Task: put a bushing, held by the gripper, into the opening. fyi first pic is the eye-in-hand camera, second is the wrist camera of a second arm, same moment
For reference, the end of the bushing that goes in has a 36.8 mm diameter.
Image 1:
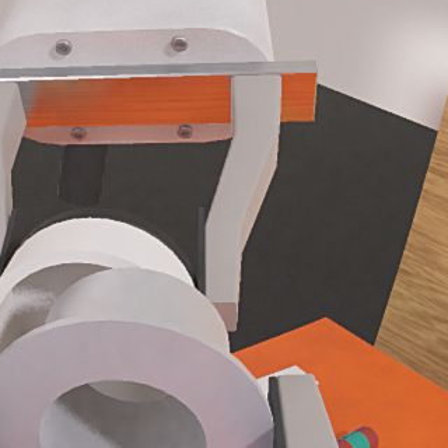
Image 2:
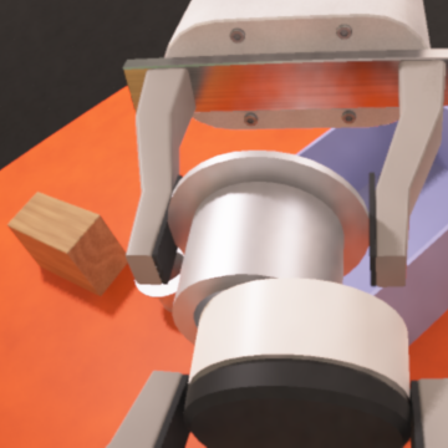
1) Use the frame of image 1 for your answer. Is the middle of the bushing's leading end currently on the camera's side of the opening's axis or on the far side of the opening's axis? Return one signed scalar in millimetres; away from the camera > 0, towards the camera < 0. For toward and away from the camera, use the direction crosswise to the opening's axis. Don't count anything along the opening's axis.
-4
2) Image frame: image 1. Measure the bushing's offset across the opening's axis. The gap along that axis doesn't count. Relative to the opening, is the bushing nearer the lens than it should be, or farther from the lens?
Nearer
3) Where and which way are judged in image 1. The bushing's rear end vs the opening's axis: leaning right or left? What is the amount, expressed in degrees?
Right, 1 degree
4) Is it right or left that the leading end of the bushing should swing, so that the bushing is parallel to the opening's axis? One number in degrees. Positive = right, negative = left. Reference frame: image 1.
1
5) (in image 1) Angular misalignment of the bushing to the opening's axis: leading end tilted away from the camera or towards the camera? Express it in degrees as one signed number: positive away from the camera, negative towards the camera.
-2
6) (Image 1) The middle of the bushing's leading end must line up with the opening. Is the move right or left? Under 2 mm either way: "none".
Left
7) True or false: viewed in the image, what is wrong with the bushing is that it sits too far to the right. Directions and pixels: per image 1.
True
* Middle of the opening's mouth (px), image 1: (87, 348)
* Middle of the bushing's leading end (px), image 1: (135, 348)
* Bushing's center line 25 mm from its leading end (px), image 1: (124, 430)
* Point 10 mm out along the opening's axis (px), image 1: (79, 375)
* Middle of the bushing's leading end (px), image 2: (256, 325)
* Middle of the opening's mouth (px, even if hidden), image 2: (303, 337)
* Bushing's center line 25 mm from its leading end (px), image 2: (267, 238)
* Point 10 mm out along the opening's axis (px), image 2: (306, 298)
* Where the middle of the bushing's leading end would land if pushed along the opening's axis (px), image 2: (255, 333)
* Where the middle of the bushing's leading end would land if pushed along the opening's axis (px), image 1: (136, 343)
